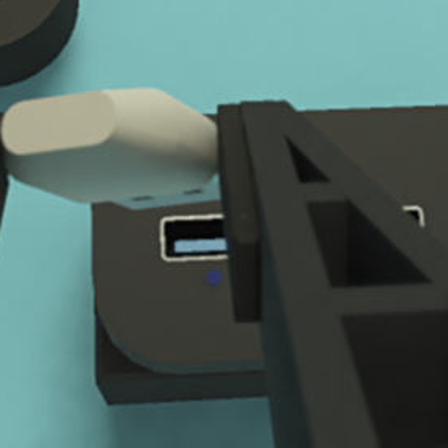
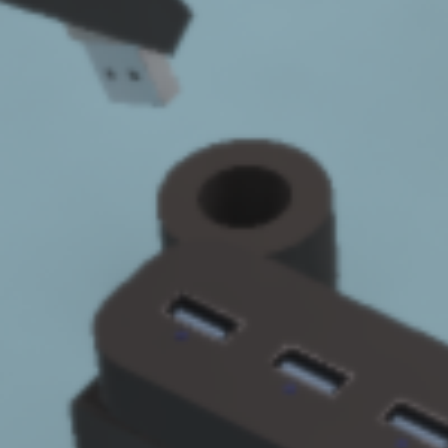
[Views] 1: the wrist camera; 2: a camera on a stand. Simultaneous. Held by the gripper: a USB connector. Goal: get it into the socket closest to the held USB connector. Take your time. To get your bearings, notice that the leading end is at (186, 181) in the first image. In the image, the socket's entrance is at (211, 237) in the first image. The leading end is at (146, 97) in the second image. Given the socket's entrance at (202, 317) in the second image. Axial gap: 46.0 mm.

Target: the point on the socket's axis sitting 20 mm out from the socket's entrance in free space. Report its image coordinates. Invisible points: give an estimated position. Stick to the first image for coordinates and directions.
(215, 204)
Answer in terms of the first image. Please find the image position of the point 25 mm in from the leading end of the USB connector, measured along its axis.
(79, 132)
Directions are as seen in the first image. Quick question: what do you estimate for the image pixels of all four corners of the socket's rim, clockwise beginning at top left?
(163, 220), (258, 215), (260, 254), (164, 258)
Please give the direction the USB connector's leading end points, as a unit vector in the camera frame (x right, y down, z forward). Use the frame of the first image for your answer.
[0.30, 0.28, 0.91]
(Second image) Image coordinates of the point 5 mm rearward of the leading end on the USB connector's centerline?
(133, 69)
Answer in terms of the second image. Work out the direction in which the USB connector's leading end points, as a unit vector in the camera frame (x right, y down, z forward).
[0.35, 0.76, 0.54]
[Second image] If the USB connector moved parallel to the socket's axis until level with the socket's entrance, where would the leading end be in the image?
(172, 319)
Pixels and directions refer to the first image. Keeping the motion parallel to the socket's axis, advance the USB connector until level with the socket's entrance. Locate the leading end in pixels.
(184, 262)
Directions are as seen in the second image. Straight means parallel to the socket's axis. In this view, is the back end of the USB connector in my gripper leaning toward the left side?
Yes
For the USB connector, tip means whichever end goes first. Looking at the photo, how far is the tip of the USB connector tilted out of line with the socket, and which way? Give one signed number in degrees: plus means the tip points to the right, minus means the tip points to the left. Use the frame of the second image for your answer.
17°
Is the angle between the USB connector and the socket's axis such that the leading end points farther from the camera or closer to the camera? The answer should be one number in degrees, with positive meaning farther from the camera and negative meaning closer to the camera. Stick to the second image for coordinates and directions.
-14
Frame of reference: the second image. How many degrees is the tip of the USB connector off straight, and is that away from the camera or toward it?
14°, toward the camera
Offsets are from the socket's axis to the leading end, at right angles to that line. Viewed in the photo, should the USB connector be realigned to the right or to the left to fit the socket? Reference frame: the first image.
Right
